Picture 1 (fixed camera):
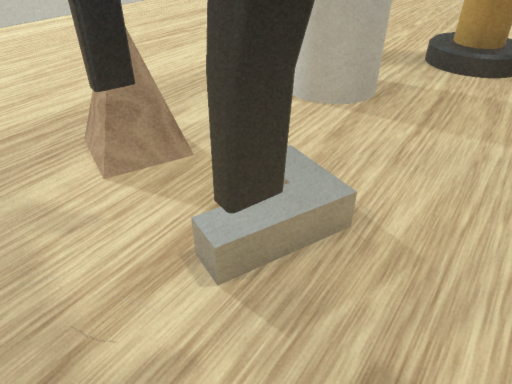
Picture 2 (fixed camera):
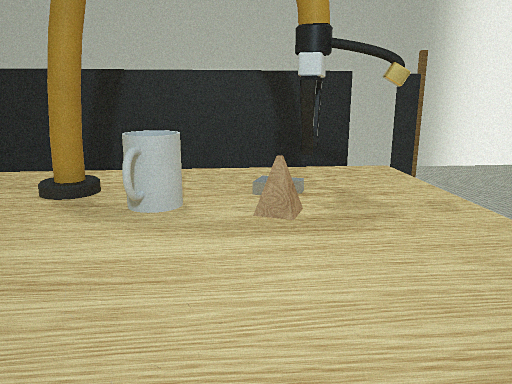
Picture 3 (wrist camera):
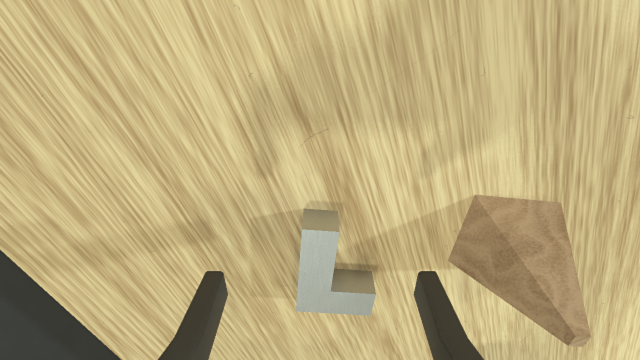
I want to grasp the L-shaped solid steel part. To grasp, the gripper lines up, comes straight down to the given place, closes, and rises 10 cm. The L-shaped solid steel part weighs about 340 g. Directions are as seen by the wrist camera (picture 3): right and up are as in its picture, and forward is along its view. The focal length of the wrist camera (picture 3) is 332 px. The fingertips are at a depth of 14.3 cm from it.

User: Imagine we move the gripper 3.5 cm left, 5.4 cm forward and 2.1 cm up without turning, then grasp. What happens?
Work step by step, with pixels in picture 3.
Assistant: Open fingertips: [192, 219] and [330, 219]
Their height above the table: 1.1 cm
Way in: a finger hits the L-shaped solid steel part at [330, 238].
Answer: A finger hits the L-shaped solid steel part on the way in.
